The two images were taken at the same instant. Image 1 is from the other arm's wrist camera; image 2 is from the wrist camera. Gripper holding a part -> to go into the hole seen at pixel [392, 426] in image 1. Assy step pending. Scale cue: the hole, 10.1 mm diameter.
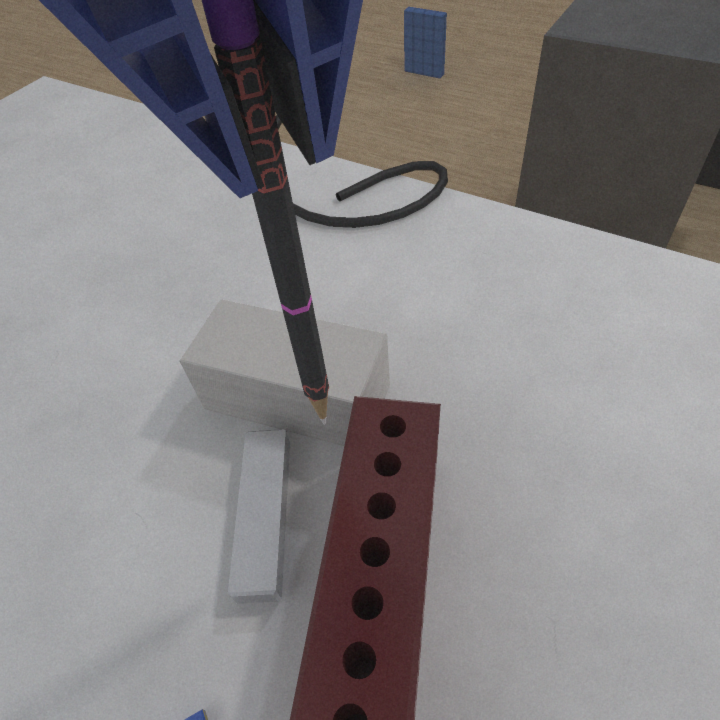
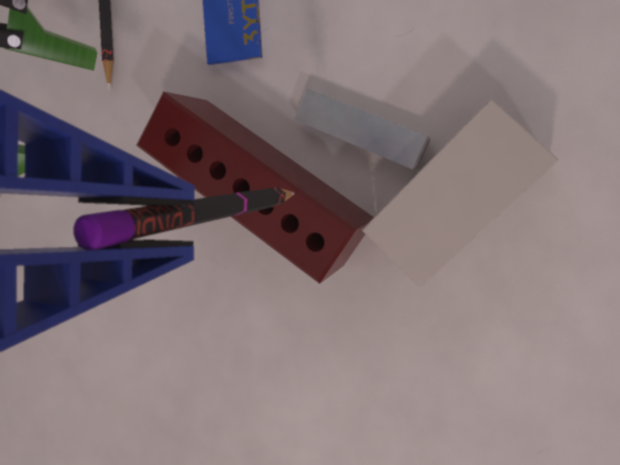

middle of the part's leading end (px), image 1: (324, 423)
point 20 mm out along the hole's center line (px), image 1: (391, 396)
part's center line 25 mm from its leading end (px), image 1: (314, 379)
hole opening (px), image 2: (315, 242)
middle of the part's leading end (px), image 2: (293, 193)
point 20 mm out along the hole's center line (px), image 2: (302, 248)
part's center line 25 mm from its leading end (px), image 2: (272, 197)
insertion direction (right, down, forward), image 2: [0.34, -0.12, 0.93]
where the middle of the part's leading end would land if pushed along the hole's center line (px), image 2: (310, 190)
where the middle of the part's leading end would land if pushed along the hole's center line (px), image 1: (332, 459)
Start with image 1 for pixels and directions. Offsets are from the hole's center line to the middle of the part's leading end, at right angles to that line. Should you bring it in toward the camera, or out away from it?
Out away from it
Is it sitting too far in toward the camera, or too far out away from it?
Too far in toward the camera
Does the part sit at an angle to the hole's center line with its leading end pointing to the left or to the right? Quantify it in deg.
0°
